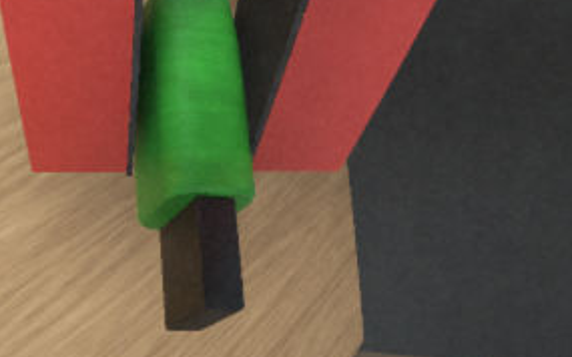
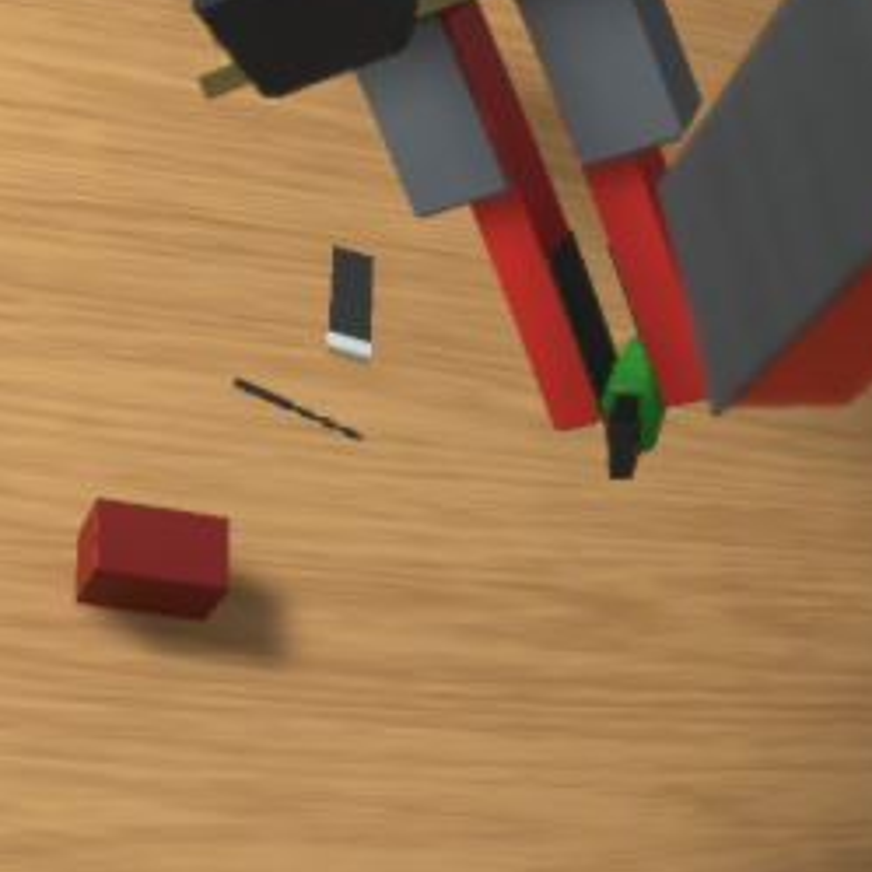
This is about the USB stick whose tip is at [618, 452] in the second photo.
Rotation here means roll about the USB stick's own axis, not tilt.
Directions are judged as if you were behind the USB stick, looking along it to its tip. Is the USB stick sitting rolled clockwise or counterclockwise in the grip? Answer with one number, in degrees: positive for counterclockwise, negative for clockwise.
+15.5
